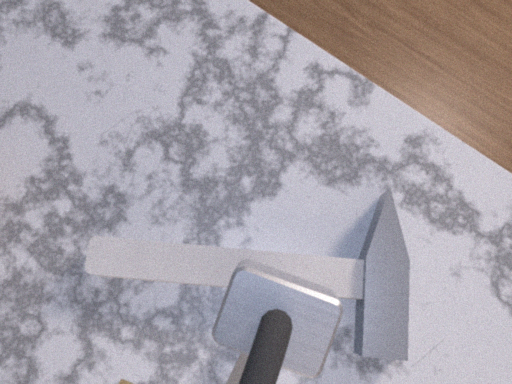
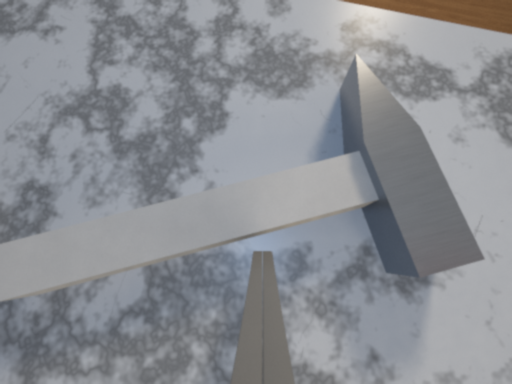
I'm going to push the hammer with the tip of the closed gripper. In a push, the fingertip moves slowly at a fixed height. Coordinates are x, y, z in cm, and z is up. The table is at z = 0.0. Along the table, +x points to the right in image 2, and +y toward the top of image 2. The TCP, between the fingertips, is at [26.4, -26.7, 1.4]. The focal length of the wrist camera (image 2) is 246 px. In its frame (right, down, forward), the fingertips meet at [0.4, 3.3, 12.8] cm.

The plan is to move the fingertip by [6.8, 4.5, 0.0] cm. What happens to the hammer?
It slides, and turns clockwise by about 10° (seen from above).

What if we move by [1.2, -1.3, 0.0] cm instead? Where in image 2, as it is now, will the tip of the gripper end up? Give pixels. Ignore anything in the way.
[285, 281]
